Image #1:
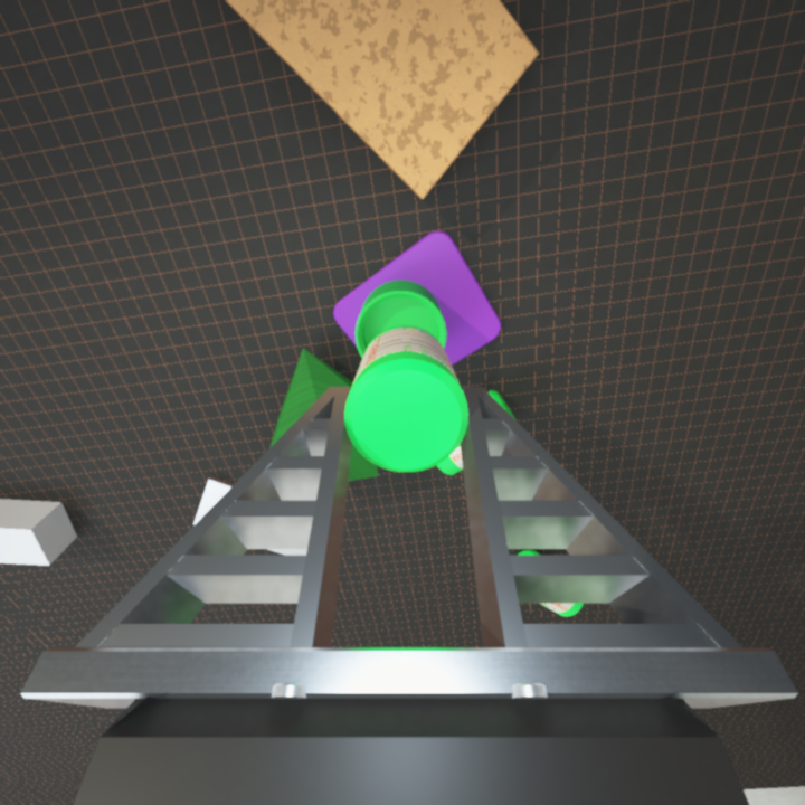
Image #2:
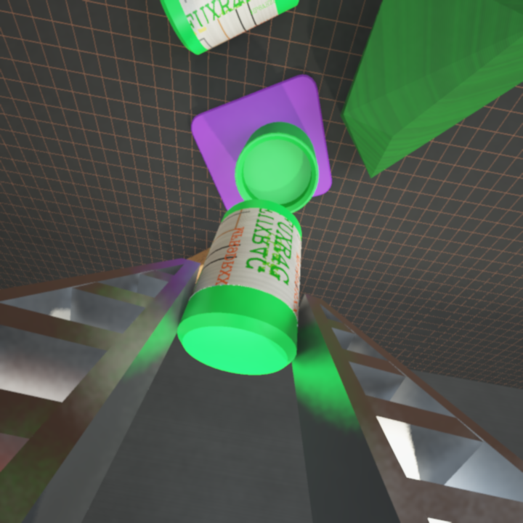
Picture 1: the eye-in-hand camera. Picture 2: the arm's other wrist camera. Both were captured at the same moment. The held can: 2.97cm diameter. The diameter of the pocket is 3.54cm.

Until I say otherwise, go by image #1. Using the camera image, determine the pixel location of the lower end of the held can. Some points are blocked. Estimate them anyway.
[405, 366]
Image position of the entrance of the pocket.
[400, 337]
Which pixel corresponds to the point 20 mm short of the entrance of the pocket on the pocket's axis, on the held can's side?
[400, 352]
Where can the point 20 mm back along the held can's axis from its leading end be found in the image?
[405, 384]
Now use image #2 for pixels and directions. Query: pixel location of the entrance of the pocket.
[275, 178]
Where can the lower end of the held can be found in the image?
[261, 231]
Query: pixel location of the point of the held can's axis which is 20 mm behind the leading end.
[252, 270]
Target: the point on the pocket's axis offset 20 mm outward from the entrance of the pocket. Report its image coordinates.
[273, 196]
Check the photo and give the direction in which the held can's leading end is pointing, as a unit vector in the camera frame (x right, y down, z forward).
[0.14, -0.71, 0.69]
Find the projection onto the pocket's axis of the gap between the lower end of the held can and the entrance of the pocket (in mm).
43.6
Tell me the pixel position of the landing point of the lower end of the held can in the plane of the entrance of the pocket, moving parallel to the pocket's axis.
[270, 184]
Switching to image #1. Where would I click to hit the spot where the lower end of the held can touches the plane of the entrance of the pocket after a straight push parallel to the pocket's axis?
[404, 329]
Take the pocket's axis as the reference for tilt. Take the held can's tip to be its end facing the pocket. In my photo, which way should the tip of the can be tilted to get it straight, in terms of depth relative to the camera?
Toward the camera
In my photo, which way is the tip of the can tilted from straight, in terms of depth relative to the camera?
Away from the camera
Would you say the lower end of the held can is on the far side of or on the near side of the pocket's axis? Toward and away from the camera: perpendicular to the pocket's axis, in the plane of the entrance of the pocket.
Near side
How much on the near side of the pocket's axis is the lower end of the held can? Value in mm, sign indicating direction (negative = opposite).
3.8
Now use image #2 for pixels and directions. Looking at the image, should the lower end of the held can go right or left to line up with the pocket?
Right
